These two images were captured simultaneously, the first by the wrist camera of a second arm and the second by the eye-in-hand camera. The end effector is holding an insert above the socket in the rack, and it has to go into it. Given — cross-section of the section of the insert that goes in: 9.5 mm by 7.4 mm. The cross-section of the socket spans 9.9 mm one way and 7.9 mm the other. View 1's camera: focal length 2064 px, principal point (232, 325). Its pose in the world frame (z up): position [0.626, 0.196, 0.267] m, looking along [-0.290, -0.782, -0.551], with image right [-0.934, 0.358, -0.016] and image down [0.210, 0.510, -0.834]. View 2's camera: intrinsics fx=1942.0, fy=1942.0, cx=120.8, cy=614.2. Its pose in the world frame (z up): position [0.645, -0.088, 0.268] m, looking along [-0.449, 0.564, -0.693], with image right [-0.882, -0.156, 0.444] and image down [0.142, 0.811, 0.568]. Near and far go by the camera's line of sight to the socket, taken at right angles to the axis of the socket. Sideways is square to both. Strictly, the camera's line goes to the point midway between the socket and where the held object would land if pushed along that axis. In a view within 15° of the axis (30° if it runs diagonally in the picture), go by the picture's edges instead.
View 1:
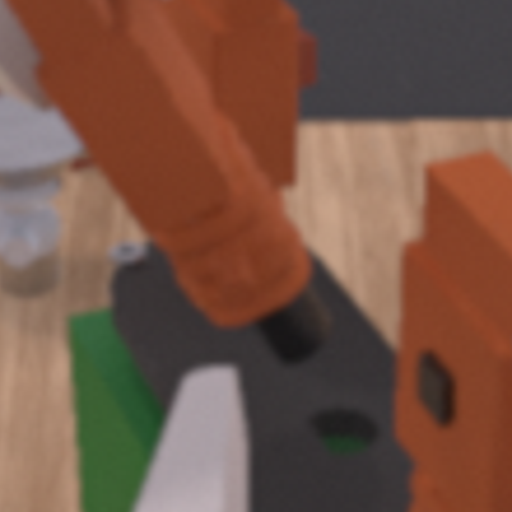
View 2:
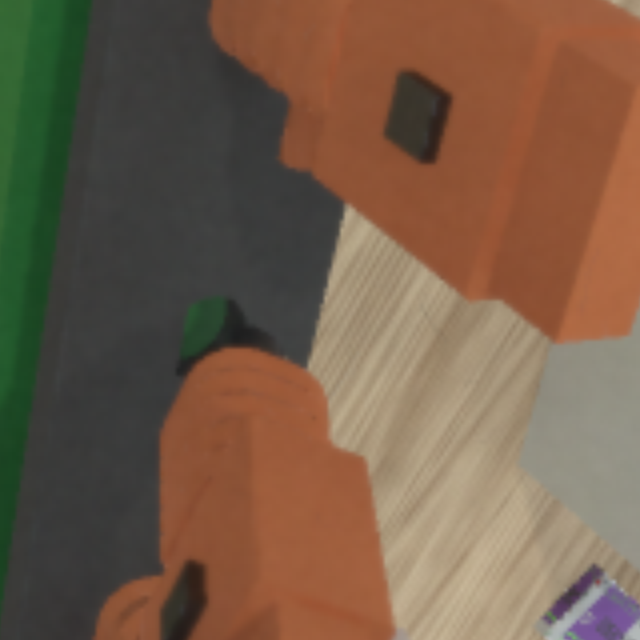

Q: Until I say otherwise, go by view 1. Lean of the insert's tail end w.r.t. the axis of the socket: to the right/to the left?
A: left

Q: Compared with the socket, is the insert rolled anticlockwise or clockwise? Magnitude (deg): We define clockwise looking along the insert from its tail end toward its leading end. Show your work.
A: Across its leading end, its midline runs from (272, 349) to (322, 325)
Matched to the socket, that would run from (274, 353) to (320, 321)
So it's rolled about 13° clockwise
=> clockwise, 13°

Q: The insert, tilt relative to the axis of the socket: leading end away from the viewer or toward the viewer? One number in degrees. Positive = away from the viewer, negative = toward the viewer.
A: 12

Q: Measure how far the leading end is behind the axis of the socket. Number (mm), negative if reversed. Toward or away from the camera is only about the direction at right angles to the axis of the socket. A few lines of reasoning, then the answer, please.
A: View 1: leading end at (297, 337), socket at (339, 430)
View 2: leading end at (238, 365), socket at (205, 338)
Let g be the gap along the axis, d the offset away from view 1's camera, and s the offset to the right in view 1
s ≈ -5.4 mm
In view 1 it looks 11.5 mm out along the axis: 0.81 g + 0.59 d + 0.01 s = 11.5
In view 2 it looks -0.4 mm across the axis (down is positive): -0.95 d - 0.31 s = -0.4
Solving: g = 12.7 mm, d = 2.2 mm
=> 2.2
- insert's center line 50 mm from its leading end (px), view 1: (102, 45)
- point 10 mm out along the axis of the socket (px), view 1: (340, 365)
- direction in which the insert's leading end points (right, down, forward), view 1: [0.44, 0.64, 0.63]
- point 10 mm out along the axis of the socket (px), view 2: (252, 384)
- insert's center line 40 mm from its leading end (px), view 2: (254, 592)
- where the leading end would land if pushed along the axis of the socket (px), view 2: (179, 306)
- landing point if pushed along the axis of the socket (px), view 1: (297, 420)
